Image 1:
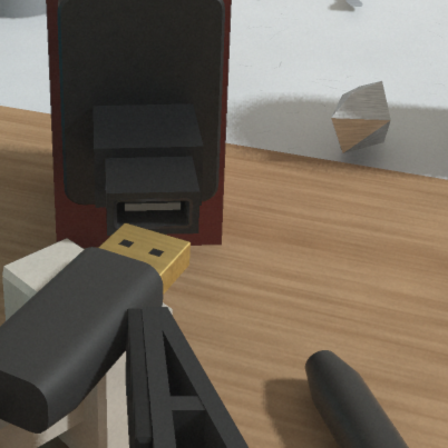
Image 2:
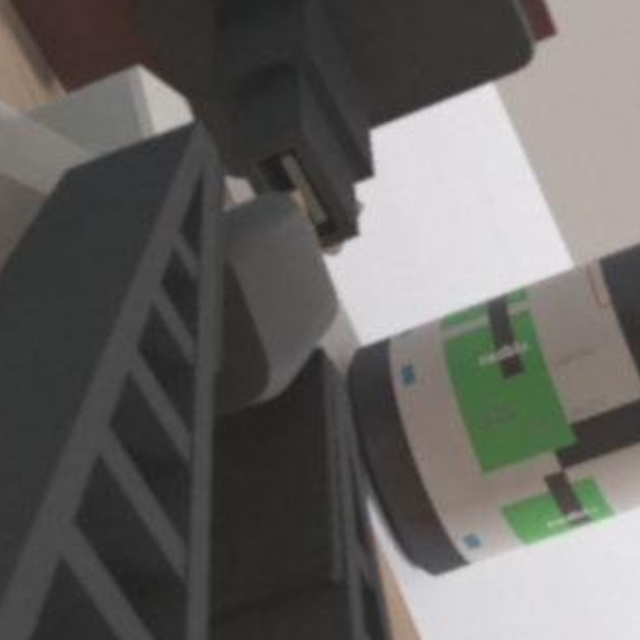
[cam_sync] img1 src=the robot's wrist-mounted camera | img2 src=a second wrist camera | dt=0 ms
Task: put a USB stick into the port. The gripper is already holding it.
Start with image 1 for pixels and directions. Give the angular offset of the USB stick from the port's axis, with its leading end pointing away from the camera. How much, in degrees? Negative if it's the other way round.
5
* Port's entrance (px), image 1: [153, 213]
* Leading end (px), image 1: [156, 243]
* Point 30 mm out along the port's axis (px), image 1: [166, 321]
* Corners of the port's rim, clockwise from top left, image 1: [116, 201], [189, 200], [189, 225], [116, 226]
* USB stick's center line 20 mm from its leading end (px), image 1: [96, 306]
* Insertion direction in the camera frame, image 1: [0.00, -0.42, 0.91]
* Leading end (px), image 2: [299, 249]
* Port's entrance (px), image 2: [297, 196]
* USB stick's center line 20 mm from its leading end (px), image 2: [262, 282]
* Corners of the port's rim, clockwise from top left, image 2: [252, 162], [293, 146], [340, 230], [300, 245]
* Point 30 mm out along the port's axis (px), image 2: [303, 384]
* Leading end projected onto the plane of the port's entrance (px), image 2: [297, 196]
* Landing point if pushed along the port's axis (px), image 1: [153, 213]

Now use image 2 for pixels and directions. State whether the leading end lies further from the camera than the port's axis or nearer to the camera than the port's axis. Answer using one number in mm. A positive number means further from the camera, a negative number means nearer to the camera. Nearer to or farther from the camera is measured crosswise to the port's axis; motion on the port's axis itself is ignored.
0.0
